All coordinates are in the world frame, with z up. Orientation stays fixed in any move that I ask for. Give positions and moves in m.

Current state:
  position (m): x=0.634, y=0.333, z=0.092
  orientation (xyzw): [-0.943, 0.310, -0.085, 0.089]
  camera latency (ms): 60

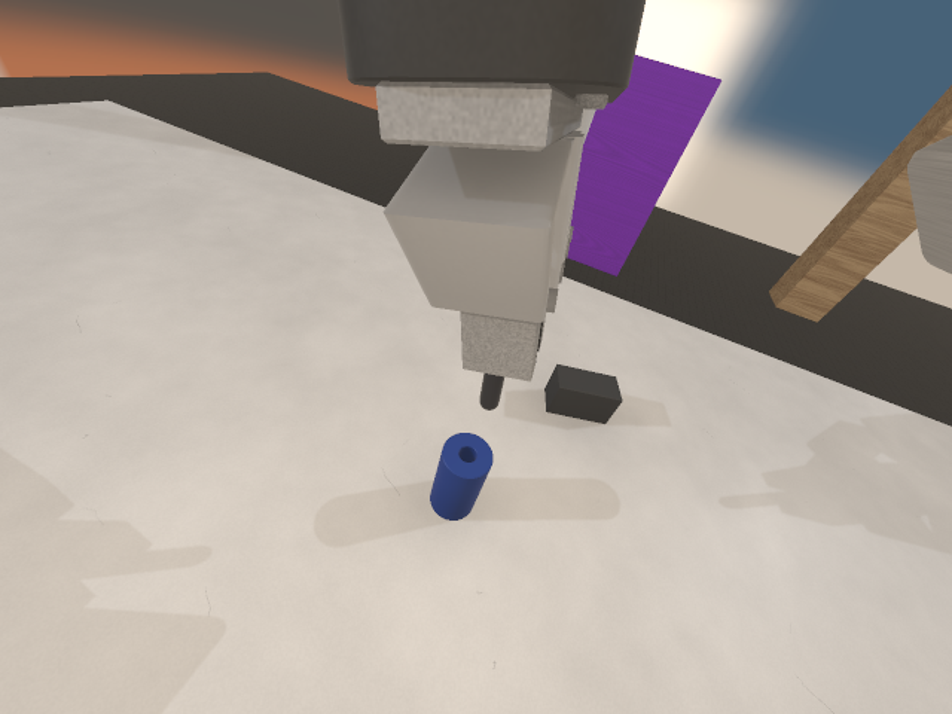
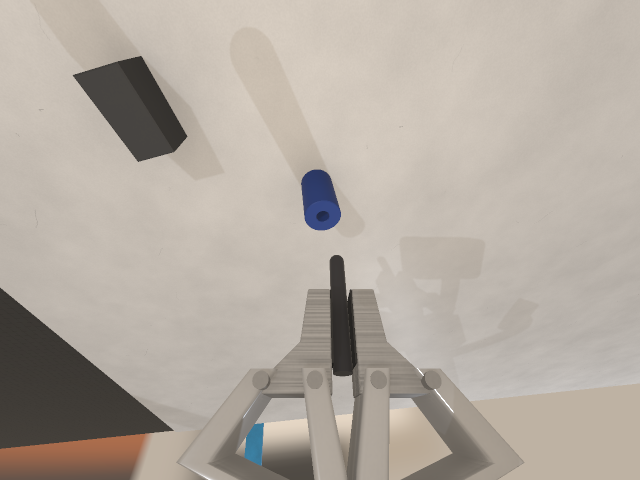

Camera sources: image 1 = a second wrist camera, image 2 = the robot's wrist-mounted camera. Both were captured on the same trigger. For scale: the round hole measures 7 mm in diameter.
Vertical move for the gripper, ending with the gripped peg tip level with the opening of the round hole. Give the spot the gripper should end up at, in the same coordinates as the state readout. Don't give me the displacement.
x=0.634, y=0.333, z=0.060
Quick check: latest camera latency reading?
60 ms
